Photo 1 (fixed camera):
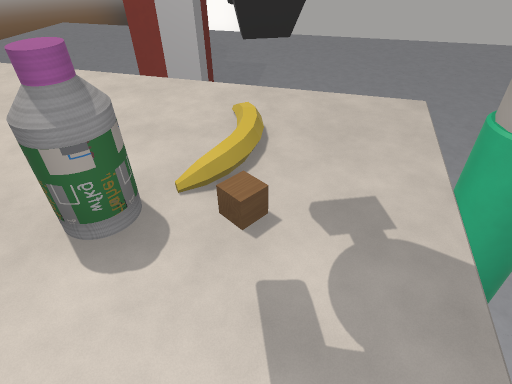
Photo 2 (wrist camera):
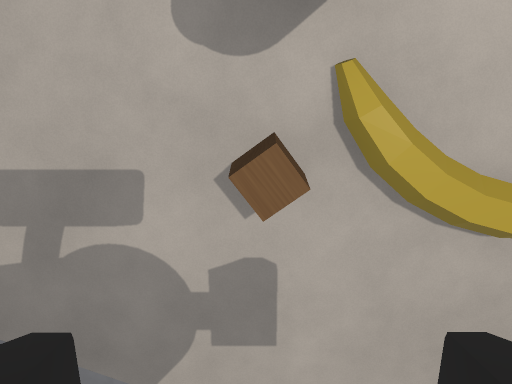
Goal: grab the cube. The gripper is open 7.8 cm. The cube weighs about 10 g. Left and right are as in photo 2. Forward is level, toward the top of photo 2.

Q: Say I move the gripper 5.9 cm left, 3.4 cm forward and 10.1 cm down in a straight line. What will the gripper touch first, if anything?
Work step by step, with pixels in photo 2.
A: Path of the gripper's tip: [258, 365] to [114, 127]
Height above the table: 13.2 cm to 3.1 cm
Nothing is in the way.
Answer: Nothing
